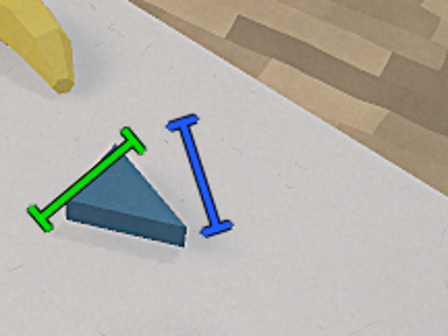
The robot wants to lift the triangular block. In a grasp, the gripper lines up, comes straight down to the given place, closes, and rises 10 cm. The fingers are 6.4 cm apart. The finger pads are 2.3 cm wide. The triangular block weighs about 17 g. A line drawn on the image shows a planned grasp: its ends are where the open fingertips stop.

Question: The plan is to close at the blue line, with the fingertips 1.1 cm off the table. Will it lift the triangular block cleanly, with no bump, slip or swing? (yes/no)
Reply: no
